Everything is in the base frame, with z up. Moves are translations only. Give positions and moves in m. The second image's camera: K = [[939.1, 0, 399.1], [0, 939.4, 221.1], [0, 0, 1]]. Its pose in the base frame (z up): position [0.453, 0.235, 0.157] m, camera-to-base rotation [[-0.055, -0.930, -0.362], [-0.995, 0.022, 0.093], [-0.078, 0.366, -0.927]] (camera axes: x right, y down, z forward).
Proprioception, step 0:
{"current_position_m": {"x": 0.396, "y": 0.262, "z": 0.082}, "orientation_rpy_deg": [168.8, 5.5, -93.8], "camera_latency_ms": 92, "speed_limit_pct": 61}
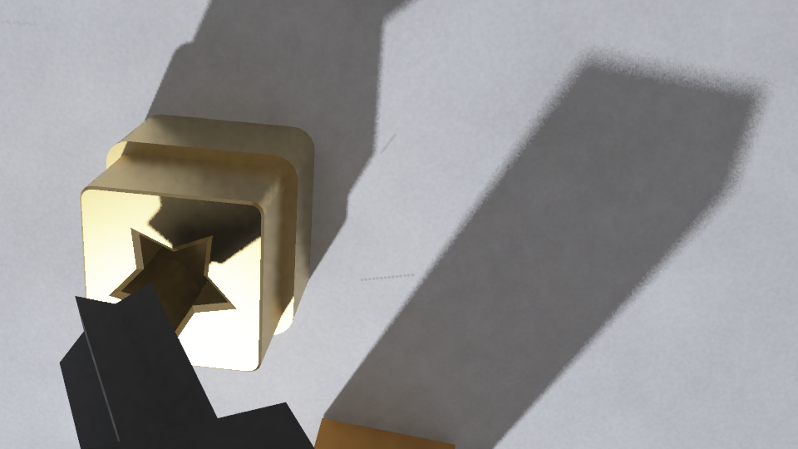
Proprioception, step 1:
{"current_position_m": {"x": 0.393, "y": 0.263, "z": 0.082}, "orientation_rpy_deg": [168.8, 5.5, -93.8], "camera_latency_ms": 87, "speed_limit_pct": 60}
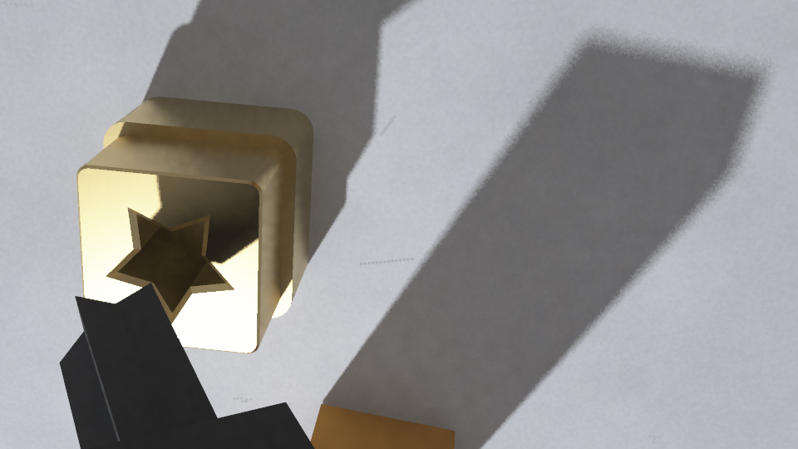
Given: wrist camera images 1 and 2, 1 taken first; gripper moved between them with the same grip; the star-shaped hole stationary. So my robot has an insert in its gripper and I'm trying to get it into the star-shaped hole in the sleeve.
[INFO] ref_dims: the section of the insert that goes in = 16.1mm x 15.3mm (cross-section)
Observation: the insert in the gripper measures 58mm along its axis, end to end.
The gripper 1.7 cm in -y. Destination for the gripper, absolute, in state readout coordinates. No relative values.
{"x": 0.393, "y": 0.246, "z": 0.082}

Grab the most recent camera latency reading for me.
87 ms

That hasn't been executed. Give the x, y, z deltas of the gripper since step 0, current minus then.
{"x": -0.003, "y": 0.001, "z": 0.000}
